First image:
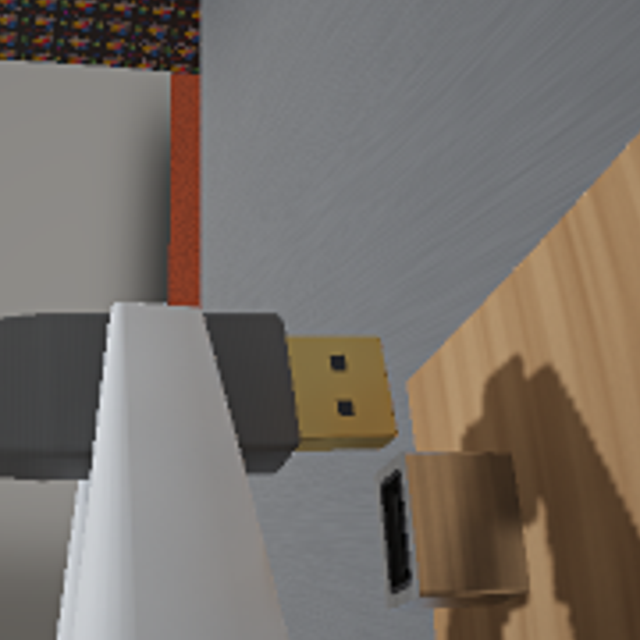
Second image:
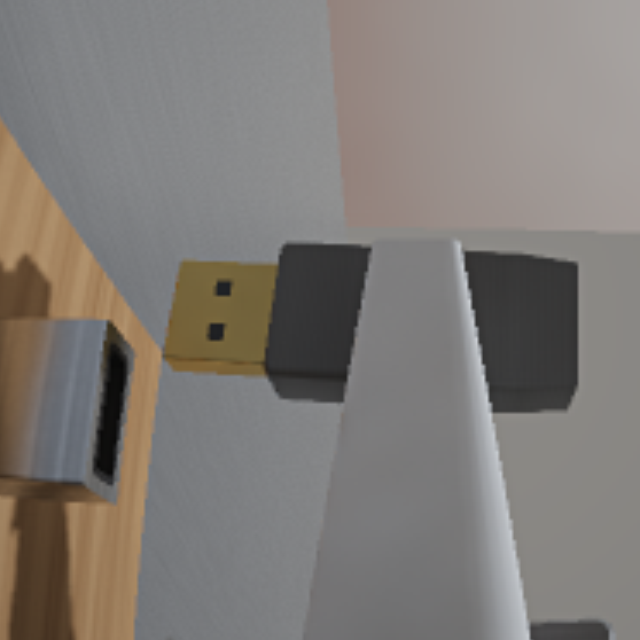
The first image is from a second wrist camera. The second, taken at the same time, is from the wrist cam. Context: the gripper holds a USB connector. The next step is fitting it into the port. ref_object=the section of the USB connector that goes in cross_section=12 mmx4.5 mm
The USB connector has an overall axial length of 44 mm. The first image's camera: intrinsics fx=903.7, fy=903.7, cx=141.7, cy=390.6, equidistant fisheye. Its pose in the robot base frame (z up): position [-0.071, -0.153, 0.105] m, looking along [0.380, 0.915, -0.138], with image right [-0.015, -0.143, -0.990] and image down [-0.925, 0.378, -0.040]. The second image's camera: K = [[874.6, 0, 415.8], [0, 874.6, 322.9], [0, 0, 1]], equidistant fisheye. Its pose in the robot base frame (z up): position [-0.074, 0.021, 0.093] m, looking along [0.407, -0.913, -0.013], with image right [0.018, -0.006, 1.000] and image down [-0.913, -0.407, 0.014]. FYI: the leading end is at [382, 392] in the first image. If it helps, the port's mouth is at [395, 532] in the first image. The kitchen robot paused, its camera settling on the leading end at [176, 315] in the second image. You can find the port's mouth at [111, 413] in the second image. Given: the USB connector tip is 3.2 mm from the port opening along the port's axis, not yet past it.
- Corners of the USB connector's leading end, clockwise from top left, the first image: [380, 335], [399, 435], [384, 449], [367, 352]
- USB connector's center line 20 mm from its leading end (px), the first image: [209, 395]
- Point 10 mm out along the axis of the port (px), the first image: [314, 532]
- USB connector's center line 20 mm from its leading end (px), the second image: [350, 324]
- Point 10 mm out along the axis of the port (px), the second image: [206, 417]
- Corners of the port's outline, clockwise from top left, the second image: [111, 347], [126, 364], [111, 479], [95, 467]
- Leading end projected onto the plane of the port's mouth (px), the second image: [149, 314]
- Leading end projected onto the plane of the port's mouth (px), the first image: [408, 393]
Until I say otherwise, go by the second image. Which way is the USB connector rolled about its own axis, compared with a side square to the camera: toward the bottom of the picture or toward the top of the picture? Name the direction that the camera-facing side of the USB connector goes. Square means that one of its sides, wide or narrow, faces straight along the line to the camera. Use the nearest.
Up
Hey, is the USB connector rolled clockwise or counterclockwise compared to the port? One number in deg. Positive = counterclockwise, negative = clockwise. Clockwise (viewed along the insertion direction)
0.0
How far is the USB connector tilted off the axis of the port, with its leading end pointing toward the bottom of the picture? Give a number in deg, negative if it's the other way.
-2.4
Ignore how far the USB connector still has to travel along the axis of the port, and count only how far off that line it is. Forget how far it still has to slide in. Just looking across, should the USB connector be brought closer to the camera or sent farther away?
closer
